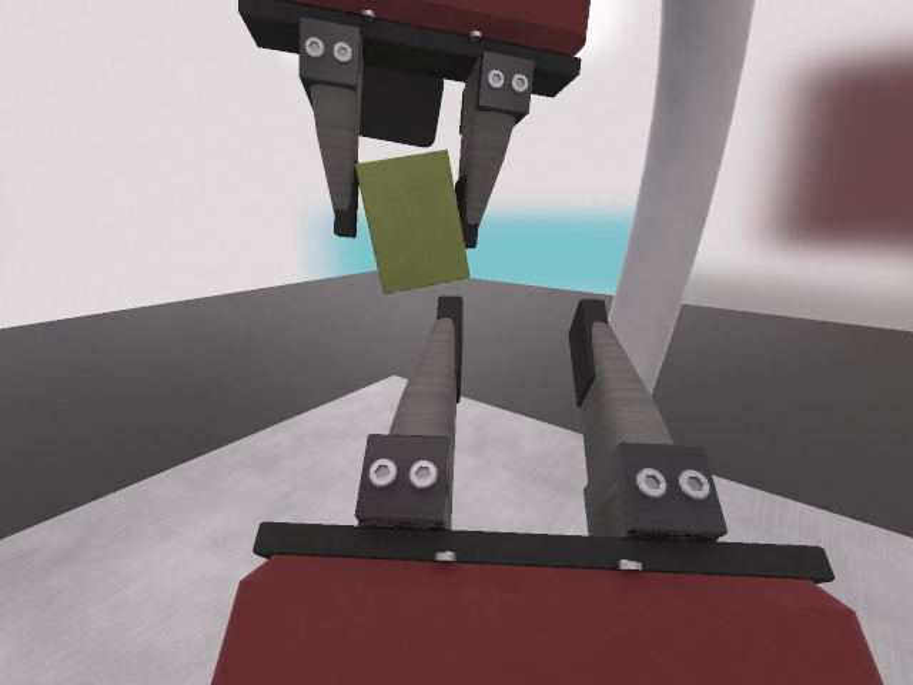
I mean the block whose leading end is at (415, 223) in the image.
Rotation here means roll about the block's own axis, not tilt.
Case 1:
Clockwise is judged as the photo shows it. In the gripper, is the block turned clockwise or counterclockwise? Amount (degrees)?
counterclockwise, 15.8 deg
